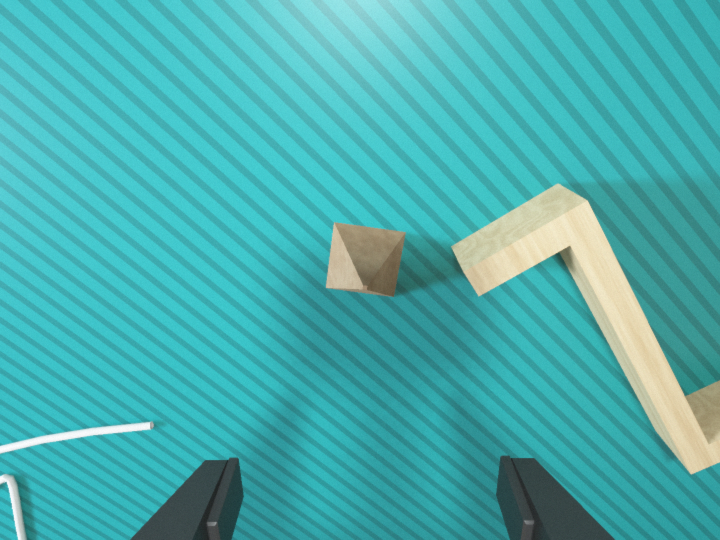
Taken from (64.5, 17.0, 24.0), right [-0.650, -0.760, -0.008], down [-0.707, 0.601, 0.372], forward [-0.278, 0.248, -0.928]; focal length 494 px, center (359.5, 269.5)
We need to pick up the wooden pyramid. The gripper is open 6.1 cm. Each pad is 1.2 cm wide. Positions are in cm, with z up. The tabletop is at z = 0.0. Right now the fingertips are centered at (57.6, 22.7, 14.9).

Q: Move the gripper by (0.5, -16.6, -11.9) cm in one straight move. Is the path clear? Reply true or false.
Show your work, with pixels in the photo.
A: Path of the gripper's tip: (369, 475) to (696, 8)
Height above the table: 14.9 cm to 3.0 cm
Nothing is in the way.
Answer: true
